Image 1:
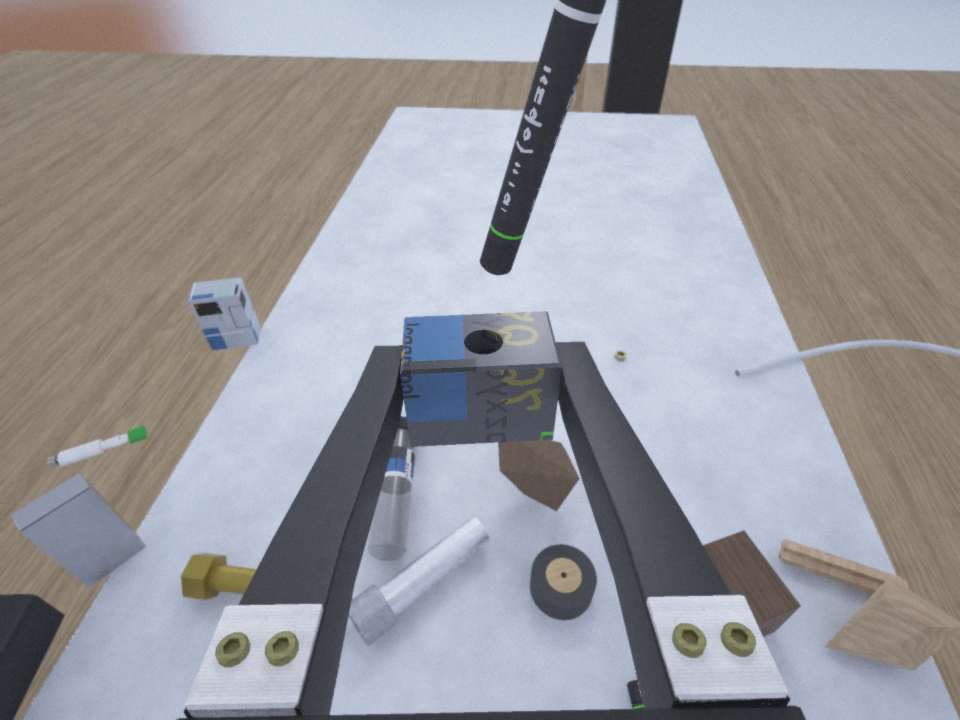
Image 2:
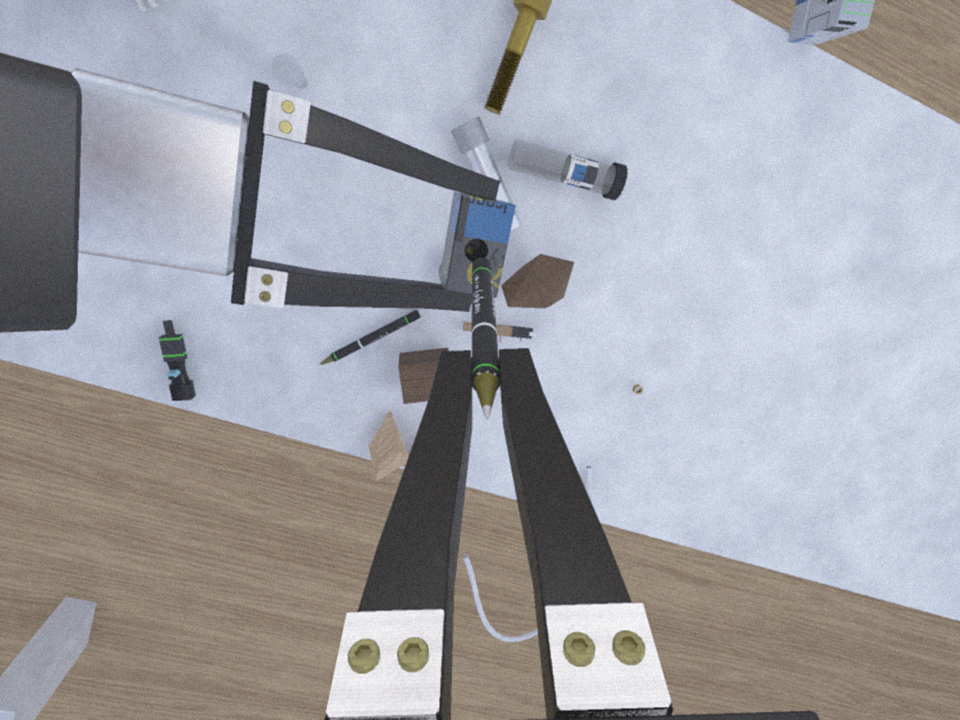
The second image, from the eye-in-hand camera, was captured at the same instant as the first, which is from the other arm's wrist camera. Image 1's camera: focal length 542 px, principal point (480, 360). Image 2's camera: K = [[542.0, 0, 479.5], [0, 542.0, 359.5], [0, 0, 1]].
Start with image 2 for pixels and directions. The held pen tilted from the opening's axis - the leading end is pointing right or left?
right
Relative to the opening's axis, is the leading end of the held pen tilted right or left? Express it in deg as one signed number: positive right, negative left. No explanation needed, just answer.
8
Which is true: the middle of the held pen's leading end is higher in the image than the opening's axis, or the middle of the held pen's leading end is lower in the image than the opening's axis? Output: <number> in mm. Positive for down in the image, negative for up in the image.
3
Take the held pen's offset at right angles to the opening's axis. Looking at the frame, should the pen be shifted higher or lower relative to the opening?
Higher
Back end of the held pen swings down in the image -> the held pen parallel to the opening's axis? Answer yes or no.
no
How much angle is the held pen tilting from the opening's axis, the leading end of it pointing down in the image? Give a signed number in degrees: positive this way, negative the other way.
-12
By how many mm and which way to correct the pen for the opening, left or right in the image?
2 mm right
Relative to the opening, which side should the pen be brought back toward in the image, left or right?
Right
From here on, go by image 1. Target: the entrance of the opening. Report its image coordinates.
(483, 341)
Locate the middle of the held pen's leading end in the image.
(494, 267)
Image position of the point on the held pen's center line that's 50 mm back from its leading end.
(555, 79)
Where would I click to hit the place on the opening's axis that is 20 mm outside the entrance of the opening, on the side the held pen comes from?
(483, 287)
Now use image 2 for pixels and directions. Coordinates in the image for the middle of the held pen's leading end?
(481, 266)
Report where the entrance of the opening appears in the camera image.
(476, 250)
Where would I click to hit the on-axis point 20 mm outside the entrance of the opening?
(483, 257)
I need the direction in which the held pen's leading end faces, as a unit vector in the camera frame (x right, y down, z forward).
[-0.01, -0.54, 0.84]
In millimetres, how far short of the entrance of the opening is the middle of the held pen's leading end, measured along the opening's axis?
28 mm
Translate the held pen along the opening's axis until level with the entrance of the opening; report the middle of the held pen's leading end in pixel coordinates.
(472, 256)
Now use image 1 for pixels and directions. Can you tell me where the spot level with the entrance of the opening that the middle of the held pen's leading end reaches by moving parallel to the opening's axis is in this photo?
(493, 343)
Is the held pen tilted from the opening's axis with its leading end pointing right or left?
left
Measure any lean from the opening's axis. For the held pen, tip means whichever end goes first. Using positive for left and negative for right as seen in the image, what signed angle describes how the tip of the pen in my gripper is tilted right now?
14°
